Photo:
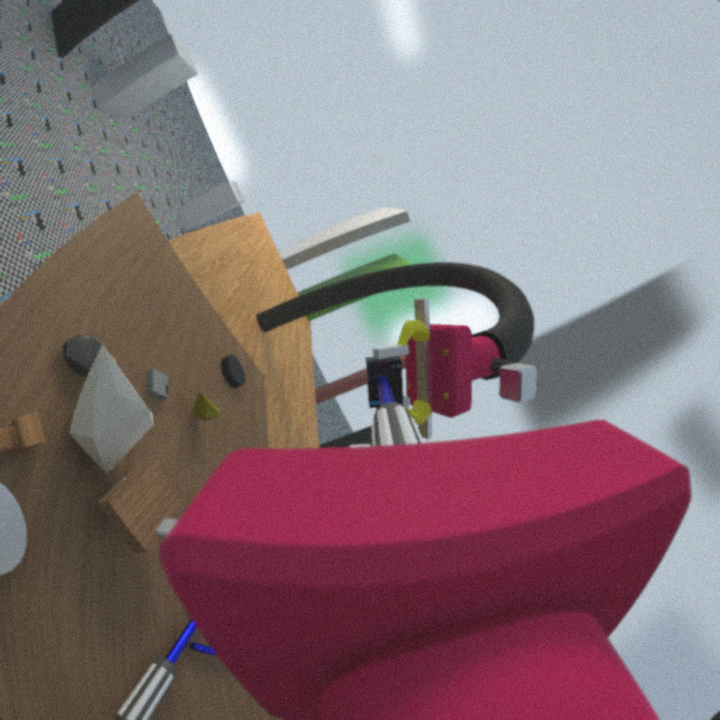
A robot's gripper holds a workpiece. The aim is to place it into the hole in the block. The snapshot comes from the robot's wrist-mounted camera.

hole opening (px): (379, 385)
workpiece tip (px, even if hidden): (382, 381)
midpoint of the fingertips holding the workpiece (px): (398, 452)
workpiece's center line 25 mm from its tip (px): (384, 390)
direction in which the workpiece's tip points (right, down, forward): [0.02, -0.15, 0.99]
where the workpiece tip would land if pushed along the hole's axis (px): (382, 380)
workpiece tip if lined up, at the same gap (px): (379, 386)
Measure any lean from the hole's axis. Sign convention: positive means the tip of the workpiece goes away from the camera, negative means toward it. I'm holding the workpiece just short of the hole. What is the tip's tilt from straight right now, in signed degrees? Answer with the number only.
2
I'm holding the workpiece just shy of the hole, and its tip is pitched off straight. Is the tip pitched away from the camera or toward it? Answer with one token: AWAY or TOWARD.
AWAY
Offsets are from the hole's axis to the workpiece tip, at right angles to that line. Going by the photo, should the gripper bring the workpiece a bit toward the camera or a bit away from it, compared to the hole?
A bit away from the camera, 2.7 mm.
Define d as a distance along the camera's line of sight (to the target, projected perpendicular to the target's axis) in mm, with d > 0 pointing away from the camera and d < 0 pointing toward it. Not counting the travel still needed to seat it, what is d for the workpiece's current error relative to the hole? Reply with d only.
-2.7
